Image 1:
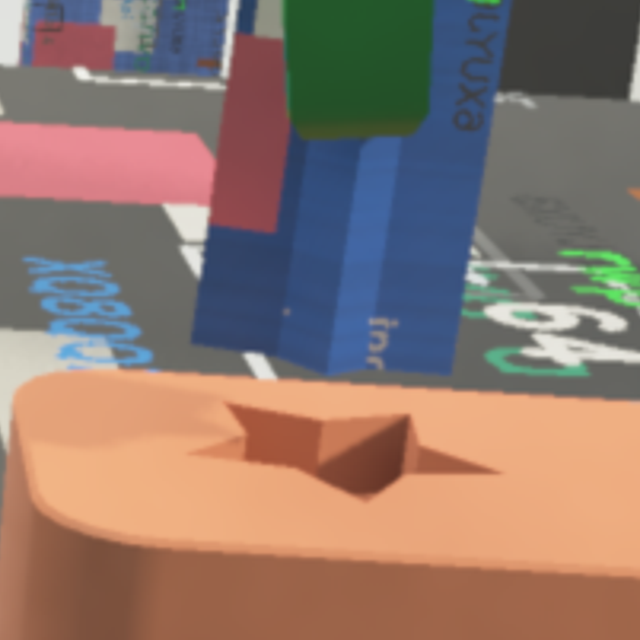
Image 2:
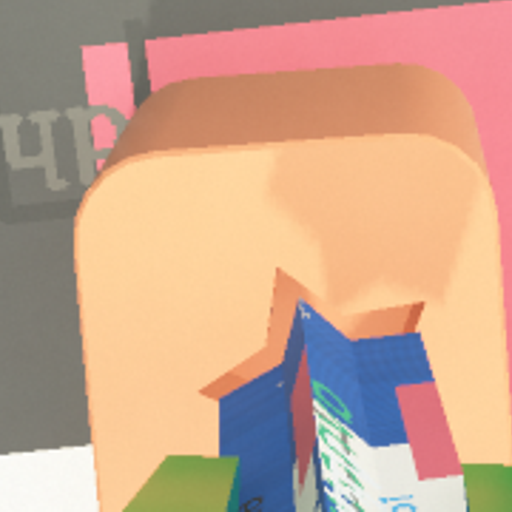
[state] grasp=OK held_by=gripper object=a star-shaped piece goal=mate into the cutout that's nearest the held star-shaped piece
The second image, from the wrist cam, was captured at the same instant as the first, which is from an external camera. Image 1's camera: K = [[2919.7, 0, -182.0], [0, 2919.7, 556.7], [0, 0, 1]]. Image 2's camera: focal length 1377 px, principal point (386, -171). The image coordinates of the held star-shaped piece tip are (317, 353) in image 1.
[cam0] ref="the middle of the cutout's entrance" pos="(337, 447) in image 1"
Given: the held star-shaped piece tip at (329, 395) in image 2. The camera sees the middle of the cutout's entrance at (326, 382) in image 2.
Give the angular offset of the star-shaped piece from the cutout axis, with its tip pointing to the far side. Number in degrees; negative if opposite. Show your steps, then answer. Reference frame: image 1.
If it were straight, the star-shaped piece would be seen about 75° from end-on
It's seen about 81° from end-on
Its back end leans 81 - 75 = 6° to the far side, so its tip points to the near side
So: -6
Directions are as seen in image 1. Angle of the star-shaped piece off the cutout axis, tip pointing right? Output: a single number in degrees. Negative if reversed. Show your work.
Tip at (317, 353)
10 mm back along its center line: (337, 221)
If it were straight, that would be at (333, 224)
The difference has a component of 2.7 px right
At about 13.58 px/mm, that's 2.7 / 13.58 = 0.2 mm
Its back end leans asin(0.2 / 10) = 1° that way, so its tip points left
So: -1
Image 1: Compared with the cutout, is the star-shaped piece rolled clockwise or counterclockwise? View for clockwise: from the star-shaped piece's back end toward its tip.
clockwise
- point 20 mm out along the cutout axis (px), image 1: (371, 190)
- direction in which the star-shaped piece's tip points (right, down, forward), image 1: [-0.11, 0.97, 0.24]
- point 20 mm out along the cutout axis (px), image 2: (318, 497)
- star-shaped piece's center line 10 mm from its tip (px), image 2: (339, 455)
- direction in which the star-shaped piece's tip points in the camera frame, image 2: [-0.12, -0.12, 0.99]
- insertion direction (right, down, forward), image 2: [-0.01, -0.08, 1.00]
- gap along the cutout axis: 7.2 mm
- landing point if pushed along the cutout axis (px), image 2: (332, 359)
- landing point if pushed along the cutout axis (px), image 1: (305, 443)
